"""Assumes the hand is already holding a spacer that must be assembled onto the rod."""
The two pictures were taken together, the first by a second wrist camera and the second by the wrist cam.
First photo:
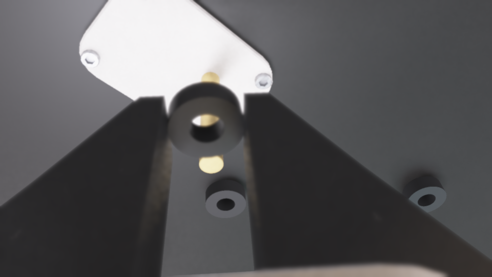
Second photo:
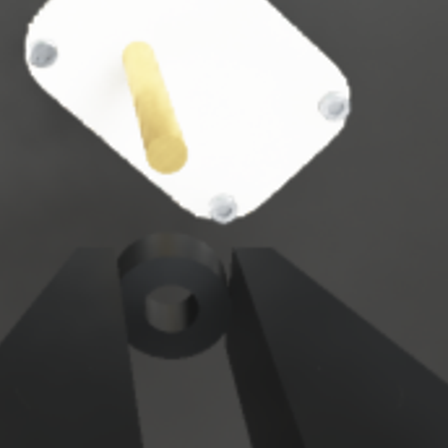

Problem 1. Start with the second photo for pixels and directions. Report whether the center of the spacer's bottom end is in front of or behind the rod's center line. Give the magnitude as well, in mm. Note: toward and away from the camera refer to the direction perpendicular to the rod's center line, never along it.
behind, 19 mm
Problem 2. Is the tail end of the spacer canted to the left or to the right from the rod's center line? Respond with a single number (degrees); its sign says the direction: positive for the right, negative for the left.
-4
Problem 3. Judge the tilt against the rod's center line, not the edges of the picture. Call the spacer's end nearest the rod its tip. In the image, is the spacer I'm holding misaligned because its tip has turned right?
Yes
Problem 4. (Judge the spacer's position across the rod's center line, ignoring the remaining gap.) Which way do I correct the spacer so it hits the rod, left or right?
right
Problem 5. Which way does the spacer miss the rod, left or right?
left
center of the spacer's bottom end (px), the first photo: (204, 112)
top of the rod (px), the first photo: (211, 164)
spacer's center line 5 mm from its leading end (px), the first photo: (206, 125)
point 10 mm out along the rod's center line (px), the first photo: (211, 192)
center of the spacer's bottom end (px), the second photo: (168, 281)
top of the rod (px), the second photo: (167, 155)
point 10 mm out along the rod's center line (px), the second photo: (177, 188)
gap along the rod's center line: 3 mm
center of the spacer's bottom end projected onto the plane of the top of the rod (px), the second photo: (165, 271)
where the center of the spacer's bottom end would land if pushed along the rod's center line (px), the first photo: (205, 104)
